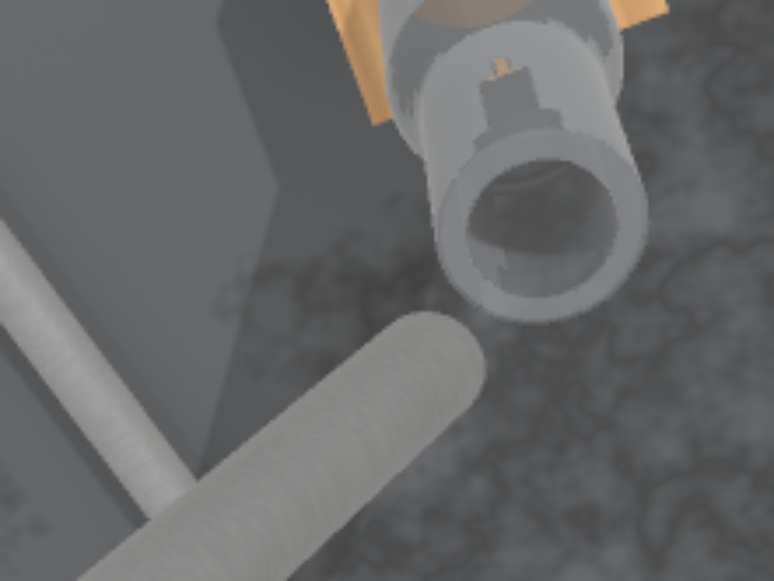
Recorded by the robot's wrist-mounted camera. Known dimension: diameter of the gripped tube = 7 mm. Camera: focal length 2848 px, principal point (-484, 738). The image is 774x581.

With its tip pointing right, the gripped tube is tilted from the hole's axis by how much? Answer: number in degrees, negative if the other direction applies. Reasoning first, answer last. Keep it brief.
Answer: Tip at (427, 367)
30 mm back along its center line: (254, 519)
If it were straight, that would be at (448, 559)
The difference has a component of 185.3 px left
At about 19.49 px/mm, that's 185.3 / 19.49 = 9.5 mm
Its rear end leans asin(9.5 / 30) = 18° that way, so its tip points right
=> +18
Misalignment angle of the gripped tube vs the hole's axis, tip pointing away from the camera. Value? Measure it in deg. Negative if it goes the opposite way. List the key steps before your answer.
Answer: Tip at (427, 367)
30 mm back along its center line: (254, 519)
If it were straight, that would be at (448, 559)
The difference has a component of 60.8 px towards the camera
At about 17.24 px/mm, that's 60.8 / 17.24 = 3.5 mm
Its rear end leans asin(3.5 / 30) = 7° that way, so its tip points away from the camera
=> +7
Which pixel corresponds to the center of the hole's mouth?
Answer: (541, 229)
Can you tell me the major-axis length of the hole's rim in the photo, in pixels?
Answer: 153 px
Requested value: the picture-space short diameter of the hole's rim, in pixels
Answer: 135 px
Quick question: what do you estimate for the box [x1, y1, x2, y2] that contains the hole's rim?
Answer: [466, 159, 617, 297]
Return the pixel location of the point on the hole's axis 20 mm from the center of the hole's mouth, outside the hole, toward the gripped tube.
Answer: (564, 325)
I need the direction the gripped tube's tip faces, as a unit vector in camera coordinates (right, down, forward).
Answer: [0.55, -0.37, 0.75]
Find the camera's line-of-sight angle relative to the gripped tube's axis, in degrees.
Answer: 23°
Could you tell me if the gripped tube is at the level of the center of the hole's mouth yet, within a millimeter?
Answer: no
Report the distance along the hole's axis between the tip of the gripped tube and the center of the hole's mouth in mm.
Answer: 22.7 mm
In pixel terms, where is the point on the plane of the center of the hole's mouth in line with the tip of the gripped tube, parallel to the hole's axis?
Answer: (415, 255)
